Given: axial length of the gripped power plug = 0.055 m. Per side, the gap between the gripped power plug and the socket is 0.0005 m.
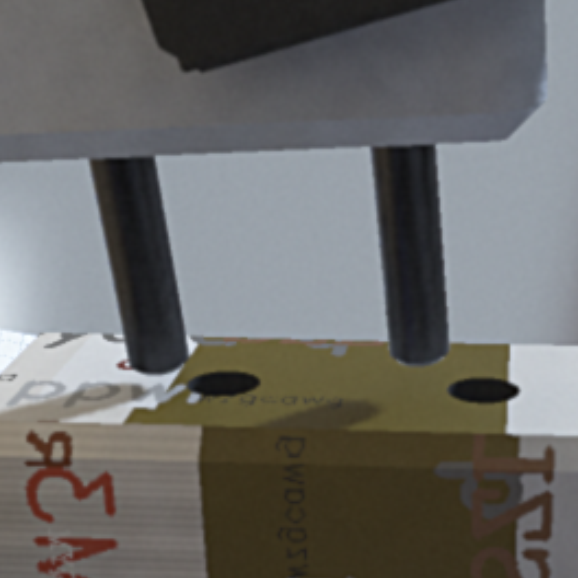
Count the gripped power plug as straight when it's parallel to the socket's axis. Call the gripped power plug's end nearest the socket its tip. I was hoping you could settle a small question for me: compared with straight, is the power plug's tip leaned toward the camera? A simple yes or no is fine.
No
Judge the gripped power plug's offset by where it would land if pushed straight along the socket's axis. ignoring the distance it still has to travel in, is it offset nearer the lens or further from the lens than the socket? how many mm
further from the lens, 0.9 mm
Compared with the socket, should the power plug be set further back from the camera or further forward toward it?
Further forward
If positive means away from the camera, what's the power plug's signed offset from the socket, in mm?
+0.9 mm
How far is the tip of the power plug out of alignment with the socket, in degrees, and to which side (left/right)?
5 degrees, right
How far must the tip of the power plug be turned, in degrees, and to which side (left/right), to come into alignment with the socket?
5 degrees, left
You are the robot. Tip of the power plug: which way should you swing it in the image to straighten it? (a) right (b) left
b
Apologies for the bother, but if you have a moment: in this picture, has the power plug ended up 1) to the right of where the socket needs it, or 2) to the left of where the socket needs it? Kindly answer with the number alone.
2
